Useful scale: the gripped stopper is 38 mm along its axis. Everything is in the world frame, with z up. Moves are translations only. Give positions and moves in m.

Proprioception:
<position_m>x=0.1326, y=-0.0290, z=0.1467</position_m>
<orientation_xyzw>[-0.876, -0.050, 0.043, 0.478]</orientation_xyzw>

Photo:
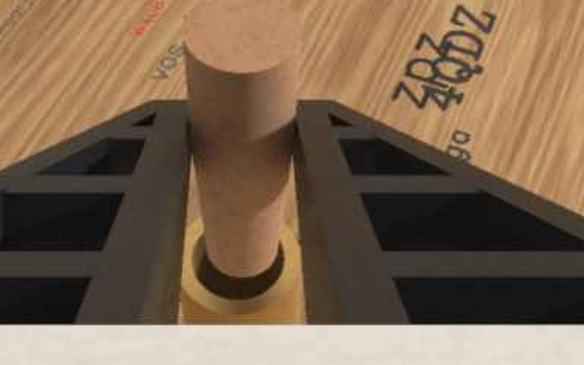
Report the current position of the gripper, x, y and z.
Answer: x=0.1326, y=-0.0290, z=0.1467
